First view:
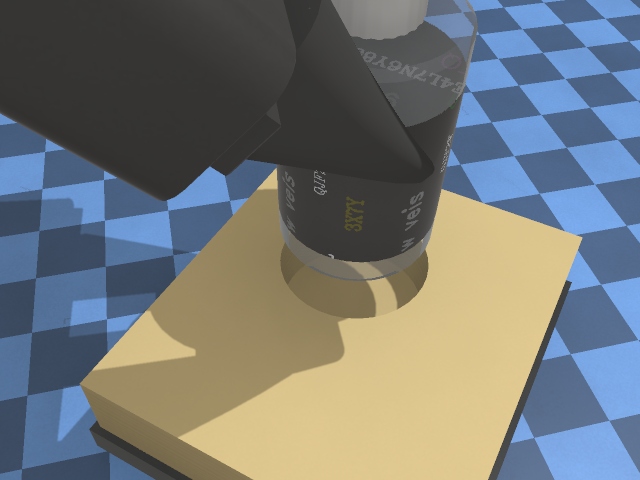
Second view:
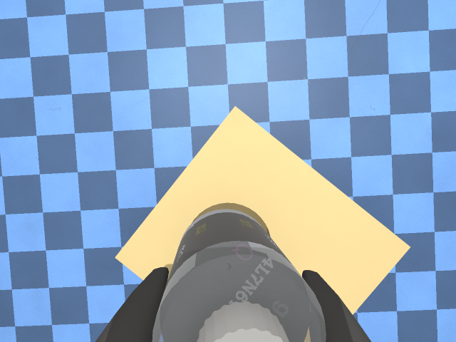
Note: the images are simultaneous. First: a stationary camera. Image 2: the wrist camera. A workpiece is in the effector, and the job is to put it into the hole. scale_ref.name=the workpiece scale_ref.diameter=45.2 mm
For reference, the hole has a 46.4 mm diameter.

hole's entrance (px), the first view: [354, 259]
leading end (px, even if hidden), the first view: [355, 222]
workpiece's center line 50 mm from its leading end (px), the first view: [366, 90]
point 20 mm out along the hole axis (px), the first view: [356, 213]
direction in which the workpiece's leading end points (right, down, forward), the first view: [-0.01, 0.62, 0.79]
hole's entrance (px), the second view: [228, 245]
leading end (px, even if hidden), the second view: [224, 254]
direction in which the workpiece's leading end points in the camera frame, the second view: [-0.07, -0.04, 1.00]
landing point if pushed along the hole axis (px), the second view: [226, 245]
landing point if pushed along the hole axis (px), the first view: [353, 256]
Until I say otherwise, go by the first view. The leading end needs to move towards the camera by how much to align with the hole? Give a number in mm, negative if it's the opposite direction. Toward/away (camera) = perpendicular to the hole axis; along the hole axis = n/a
1
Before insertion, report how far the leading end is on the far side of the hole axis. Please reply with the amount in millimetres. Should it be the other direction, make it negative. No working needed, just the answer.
1
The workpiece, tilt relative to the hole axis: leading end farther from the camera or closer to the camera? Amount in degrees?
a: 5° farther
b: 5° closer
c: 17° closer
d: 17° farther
a
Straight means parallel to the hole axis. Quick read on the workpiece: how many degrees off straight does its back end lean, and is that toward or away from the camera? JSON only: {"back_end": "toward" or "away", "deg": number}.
{"back_end": "toward", "deg": 5}
